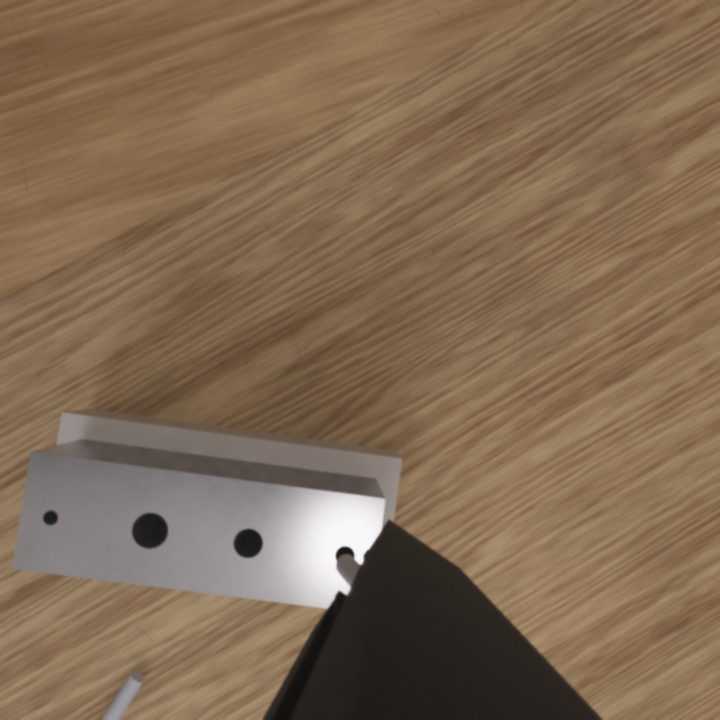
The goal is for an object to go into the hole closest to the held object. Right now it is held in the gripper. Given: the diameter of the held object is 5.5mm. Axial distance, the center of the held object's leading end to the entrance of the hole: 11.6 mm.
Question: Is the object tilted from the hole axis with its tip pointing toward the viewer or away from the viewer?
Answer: away
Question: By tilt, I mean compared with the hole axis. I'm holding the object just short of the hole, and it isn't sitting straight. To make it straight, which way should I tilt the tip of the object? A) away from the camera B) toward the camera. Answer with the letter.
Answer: B
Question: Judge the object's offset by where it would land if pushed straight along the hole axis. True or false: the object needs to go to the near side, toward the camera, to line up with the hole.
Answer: False
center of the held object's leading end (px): (345, 565)
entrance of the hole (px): (345, 555)
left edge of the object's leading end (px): (335, 566)
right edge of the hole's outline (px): (355, 554)
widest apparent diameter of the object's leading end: 22 px
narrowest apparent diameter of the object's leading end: 20 px
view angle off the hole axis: 16.0°
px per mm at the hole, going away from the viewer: 3.7
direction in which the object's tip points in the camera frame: [-0.23, 0.10, 0.97]
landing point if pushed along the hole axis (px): (344, 552)
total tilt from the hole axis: 11.6°
